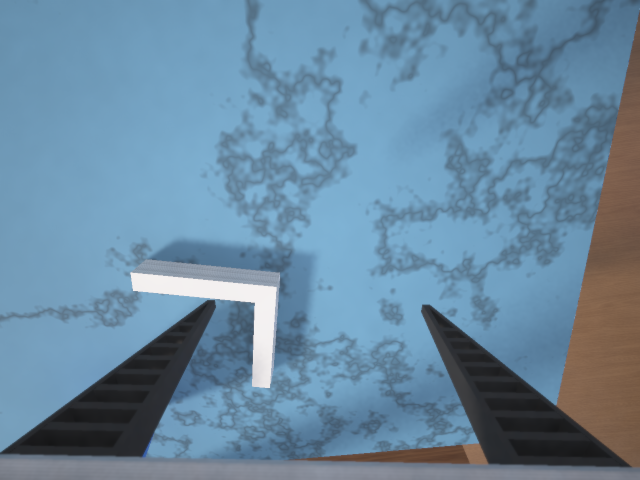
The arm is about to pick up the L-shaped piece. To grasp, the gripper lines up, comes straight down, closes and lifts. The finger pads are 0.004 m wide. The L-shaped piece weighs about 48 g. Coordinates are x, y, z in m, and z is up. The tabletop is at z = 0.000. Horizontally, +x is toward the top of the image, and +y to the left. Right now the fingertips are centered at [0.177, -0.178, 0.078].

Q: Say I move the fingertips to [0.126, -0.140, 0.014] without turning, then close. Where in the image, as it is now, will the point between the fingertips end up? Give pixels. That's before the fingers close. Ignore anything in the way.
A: [268, 312]

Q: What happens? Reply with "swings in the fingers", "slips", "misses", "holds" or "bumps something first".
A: holds

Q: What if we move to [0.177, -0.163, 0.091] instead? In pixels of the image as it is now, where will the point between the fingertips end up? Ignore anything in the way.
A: [284, 322]

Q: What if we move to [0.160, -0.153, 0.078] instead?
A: [269, 332]

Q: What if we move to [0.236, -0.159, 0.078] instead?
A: [271, 183]

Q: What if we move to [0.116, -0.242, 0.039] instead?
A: [413, 347]
